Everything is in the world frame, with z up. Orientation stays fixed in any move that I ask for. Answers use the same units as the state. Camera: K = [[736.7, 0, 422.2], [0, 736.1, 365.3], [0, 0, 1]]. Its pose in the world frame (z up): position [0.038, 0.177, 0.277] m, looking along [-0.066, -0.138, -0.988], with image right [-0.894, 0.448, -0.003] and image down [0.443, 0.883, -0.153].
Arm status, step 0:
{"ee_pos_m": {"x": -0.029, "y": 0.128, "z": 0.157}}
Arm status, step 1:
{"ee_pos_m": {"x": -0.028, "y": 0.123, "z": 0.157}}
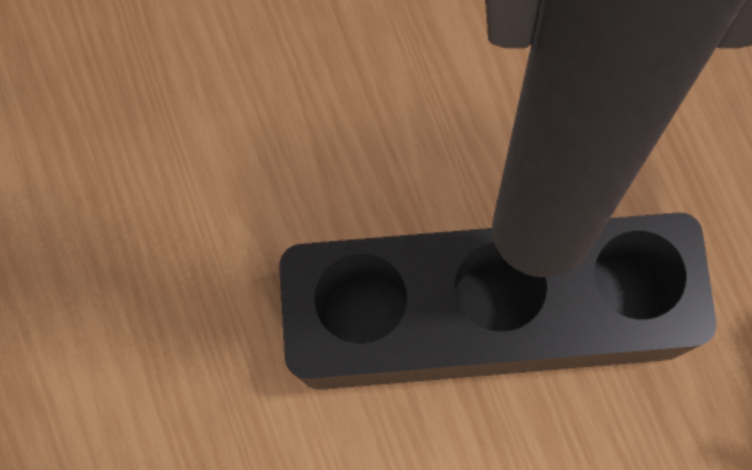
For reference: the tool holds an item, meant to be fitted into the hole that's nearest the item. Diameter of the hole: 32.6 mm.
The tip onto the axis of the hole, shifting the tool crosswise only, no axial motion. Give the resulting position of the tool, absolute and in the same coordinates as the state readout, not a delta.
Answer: {"x": -0.017, "y": 0.126, "z": 0.157}

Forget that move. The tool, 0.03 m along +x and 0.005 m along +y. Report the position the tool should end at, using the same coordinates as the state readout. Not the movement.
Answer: {"x": 0.002, "y": 0.128, "z": 0.157}
